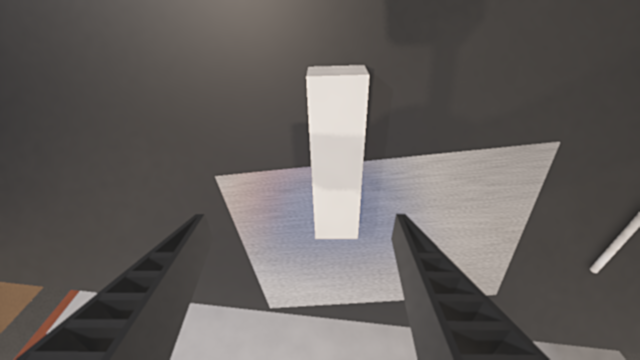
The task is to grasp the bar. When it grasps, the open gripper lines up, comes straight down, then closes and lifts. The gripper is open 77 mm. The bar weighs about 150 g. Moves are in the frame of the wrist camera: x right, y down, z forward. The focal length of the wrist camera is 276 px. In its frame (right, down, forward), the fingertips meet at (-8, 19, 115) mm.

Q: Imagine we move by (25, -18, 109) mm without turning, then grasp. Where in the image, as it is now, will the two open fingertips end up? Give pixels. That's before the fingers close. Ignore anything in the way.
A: (293, 182) and (388, 182)

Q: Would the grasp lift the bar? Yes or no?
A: No

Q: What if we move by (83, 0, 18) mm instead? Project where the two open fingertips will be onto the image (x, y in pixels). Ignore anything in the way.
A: (394, 220) and (556, 220)

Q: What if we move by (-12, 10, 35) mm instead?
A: (212, 233) and (354, 233)

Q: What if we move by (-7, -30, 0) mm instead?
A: (191, 155) and (375, 154)

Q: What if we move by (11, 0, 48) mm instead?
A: (259, 213) and (389, 212)

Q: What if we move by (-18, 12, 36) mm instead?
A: (203, 238) and (343, 238)

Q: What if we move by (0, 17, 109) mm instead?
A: (262, 224) and (357, 224)

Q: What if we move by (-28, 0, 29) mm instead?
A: (178, 217) and (324, 217)

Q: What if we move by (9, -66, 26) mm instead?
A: (247, 90) and (398, 89)
